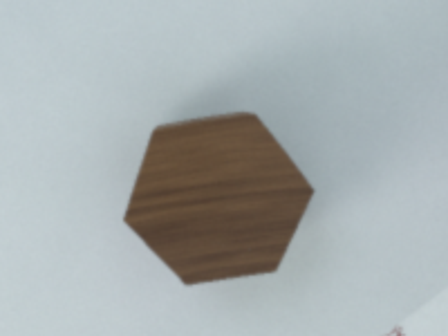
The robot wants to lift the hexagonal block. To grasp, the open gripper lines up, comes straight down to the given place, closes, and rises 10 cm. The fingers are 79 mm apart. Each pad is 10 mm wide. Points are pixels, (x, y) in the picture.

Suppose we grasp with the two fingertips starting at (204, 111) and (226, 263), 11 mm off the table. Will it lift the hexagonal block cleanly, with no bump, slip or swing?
Yes.
